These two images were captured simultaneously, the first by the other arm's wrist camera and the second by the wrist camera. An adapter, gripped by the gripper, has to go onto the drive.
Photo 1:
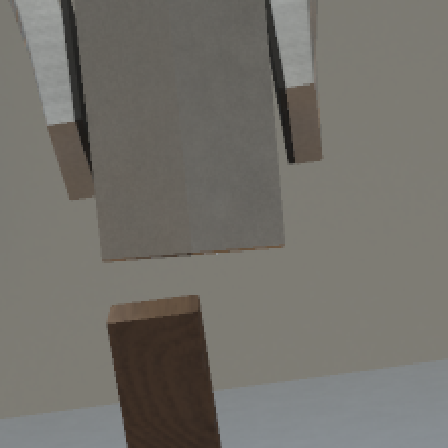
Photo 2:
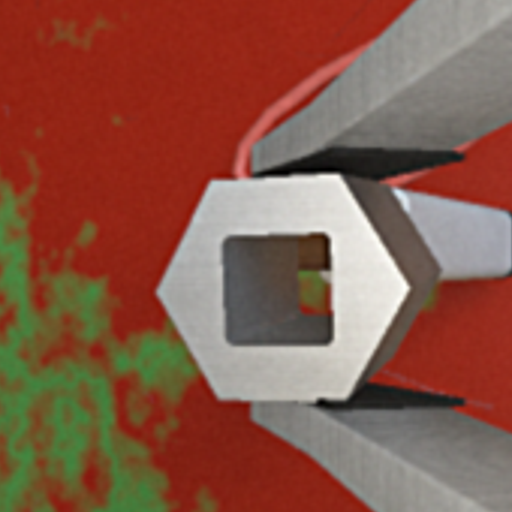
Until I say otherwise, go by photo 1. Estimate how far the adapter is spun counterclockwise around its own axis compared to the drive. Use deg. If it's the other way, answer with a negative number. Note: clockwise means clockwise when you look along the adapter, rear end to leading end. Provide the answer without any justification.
0.5
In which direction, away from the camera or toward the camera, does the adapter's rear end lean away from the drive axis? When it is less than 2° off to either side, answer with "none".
Away
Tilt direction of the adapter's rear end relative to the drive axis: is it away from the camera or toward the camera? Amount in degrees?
9.2° away
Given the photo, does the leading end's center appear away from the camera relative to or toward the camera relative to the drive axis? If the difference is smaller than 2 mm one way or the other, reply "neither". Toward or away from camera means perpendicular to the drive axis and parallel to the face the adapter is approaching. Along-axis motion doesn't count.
Away
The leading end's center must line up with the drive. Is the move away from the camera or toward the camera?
Toward
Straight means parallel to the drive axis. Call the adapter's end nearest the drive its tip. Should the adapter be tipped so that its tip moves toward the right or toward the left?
Its tip should move toward the right.
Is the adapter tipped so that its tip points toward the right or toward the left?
Its tip points toward the left.
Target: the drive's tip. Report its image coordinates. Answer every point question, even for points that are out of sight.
(153, 308)
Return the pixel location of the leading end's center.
(195, 254)
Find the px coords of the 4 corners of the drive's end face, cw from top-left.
(111, 305), (198, 294), (197, 311), (105, 323)
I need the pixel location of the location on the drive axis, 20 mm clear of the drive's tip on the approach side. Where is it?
(130, 164)
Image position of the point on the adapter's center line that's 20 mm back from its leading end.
(181, 112)
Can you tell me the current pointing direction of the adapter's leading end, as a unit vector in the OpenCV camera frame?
[0.08, 0.98, 0.20]
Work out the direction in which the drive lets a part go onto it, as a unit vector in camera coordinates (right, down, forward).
[0.11, 0.93, 0.36]
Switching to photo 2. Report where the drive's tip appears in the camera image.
(286, 231)
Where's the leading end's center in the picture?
(340, 271)
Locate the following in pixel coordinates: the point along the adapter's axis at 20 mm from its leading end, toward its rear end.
(312, 279)
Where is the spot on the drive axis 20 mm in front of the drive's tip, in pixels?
(232, 228)
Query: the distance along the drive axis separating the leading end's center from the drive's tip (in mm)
5.0
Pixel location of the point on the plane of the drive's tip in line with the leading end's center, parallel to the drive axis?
(352, 271)
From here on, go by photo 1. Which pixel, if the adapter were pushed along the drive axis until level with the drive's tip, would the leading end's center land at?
(200, 288)
